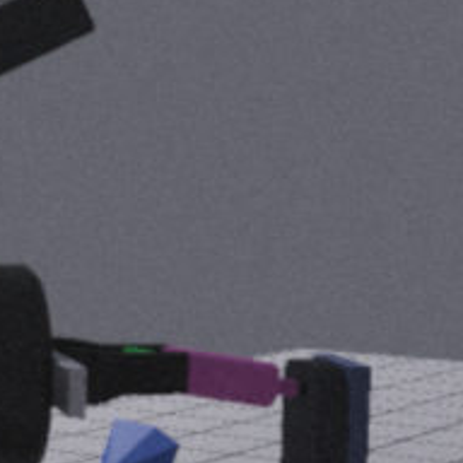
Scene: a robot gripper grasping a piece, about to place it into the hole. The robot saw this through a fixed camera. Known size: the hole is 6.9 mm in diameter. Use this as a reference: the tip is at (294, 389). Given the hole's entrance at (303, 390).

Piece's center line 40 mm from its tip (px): (201, 374)
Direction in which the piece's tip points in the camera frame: [0.94, 0.14, 0.29]
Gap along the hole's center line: 4.3 mm
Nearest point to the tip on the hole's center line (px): (293, 390)
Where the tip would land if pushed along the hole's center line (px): (304, 388)
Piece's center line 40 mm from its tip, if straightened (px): (196, 390)

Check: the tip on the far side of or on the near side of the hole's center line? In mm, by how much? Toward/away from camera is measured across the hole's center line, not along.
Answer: Hard to tell from this view: probably between 6.0 mm to the near side and 7.0 mm to the far side. A closer look or another angle would help.

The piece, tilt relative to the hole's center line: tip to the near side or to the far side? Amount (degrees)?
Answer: Far side, 8 degrees

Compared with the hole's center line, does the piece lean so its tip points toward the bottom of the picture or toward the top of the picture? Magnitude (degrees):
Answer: Down, 9 degrees

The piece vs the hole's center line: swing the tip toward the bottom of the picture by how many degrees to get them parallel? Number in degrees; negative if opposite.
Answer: -9
